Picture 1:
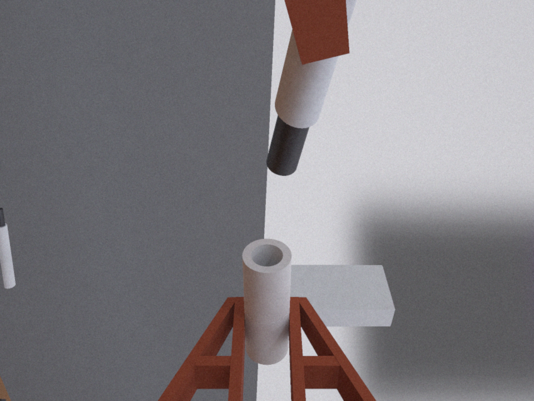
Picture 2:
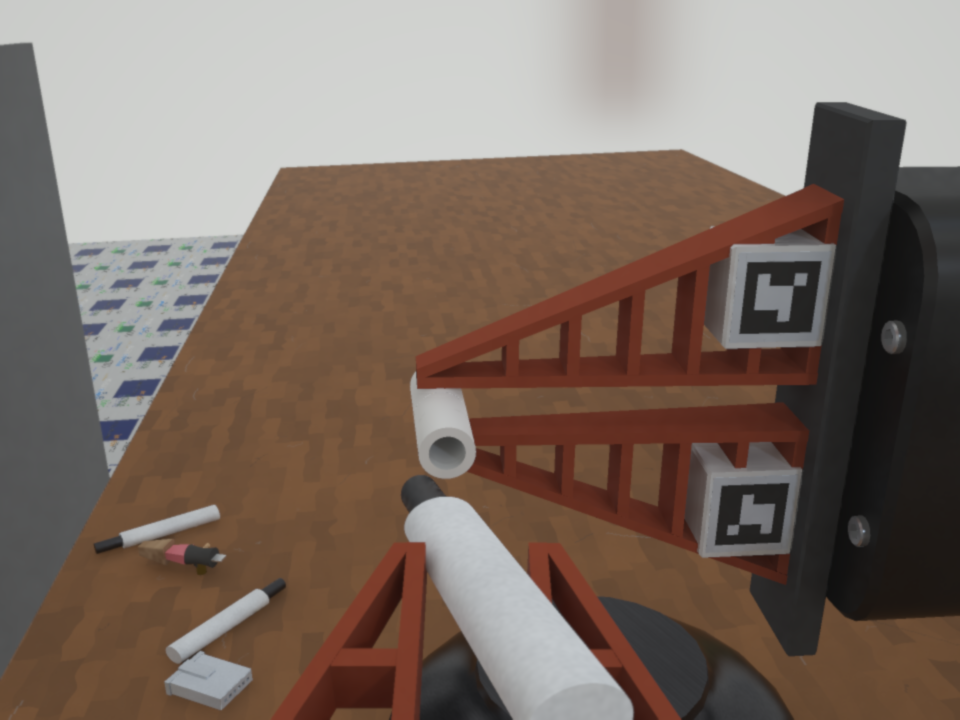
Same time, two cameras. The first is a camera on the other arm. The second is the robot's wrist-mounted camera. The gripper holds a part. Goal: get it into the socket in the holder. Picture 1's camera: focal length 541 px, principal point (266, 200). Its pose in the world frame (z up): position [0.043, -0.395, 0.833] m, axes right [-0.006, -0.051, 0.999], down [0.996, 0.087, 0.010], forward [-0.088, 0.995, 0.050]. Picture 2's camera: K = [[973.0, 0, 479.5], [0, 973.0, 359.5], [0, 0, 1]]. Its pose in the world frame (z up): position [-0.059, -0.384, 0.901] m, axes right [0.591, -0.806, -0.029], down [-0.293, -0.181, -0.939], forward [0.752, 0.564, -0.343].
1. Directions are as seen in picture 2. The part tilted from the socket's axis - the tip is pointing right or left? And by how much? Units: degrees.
Left, 11°
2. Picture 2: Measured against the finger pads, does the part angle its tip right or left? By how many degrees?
Left, 16°
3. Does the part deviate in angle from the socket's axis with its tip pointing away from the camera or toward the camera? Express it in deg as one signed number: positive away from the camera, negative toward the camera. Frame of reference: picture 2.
+9
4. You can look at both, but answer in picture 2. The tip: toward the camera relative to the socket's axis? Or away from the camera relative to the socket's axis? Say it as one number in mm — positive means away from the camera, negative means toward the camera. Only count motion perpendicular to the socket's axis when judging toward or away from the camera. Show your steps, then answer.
Picture 2: tip at (419, 492), socket at (447, 453)
Picture 1: tip at (281, 165), socket at (267, 255)
Let g be the gap along the axis, d the offset away from picture 2's camera, and s the offset to the right in picture 2
s ≈ -4.8 mm
In picture 2 it looks 4.5 mm out along the axis: 0.47 g + 0.88 d + 0.03 s = 4.5
In picture 1 it looks 14.8 mm out along the axis: 0.72 g - 0.08 d - 0.68 s = 14.8
Solving: g = 15.7 mm, d = -3.1 mm
Answer: -3.1
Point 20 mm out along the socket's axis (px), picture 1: (267, 160)
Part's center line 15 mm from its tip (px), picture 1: (301, 92)
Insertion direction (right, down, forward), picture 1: [0.00, 0.79, 0.61]
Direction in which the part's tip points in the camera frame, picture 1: [-0.18, 0.66, 0.73]
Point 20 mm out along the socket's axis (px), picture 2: (460, 523)
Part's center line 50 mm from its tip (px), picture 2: (547, 676)
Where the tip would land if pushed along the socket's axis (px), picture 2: (413, 440)
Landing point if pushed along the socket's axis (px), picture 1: (279, 235)
